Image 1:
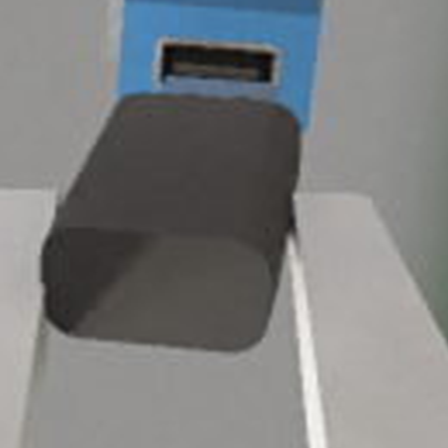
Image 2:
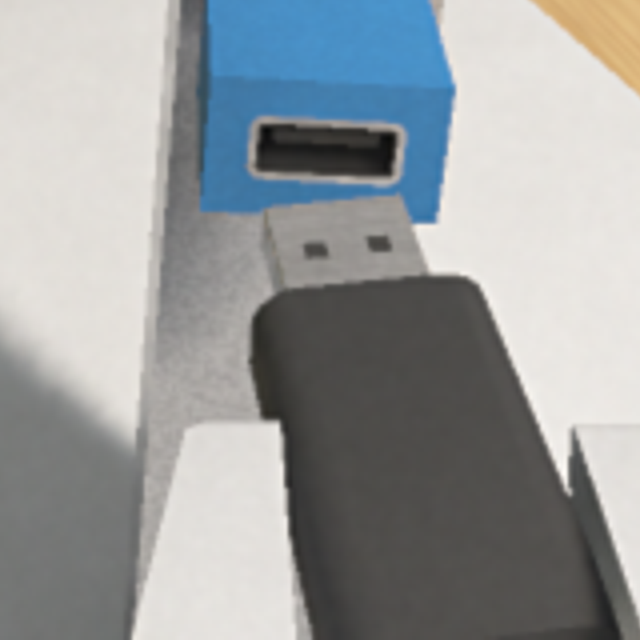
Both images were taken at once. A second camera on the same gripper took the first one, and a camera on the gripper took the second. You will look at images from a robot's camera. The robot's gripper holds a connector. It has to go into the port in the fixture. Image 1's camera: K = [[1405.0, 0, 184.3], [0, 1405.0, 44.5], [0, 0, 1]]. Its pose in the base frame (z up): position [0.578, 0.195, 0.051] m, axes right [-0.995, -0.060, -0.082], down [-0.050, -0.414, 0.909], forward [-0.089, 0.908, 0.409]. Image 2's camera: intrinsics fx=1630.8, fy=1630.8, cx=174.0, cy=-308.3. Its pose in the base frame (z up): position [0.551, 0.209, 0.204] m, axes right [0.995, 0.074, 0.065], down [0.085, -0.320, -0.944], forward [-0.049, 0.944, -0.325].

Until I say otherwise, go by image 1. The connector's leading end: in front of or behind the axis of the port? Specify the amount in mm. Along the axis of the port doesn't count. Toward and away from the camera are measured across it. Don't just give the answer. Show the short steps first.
Image 1: tip at (221, 99), port at (217, 67)
Image 2: tip at (330, 219), port at (326, 151)
Let g be the gap along the axis, d the offset away from image 1's camera, and s the offset to the right in image 1
s ≈ 0.4 mm
In image 1 it looks 3.3 mm out along the axis: 0.42 g + 0.91 d = 3.3
In image 2 it looks 5.6 mm out along the axis: 0.57 g - 0.81 d - 0.09 s = 5.6
Solving: g = 9.1 mm, d = -0.6 mm
Answer: 0.6 mm in front
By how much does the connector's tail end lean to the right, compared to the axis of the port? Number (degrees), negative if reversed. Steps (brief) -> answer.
Tip at (221, 99)
30 mm back along its center line: (177, 223)
If it were straight, that would be at (224, 253)
The difference has a component of 46.7 px to the left
At about 11.62 px/mm, that's 46.7 / 11.62 = 4.0 mm
Its tail end leans asin(4.0 / 30) = 8° that way, so its tip points to the right
Answer: -8
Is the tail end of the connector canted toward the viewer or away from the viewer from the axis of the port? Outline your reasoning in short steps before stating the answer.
Tip at (221, 99)
30 mm back along its center line: (177, 223)
If it were straight, that would be at (224, 253)
The difference has a component of 28.5 px toward the viewer
At about 9.96 px/mm, that's 28.5 / 9.96 = 2.9 mm
Its tail end leans asin(2.9 / 30) = 6° that way, so its tip points away from the viewer
Answer: toward
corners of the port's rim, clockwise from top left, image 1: (162, 42), (275, 51), (270, 92), (158, 83)
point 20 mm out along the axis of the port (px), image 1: (218, 153)
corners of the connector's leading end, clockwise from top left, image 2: (262, 205), (400, 192), (397, 233), (260, 247)
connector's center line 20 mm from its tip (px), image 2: (391, 407)
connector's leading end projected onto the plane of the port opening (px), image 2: (321, 156)
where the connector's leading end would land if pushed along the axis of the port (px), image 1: (220, 63)
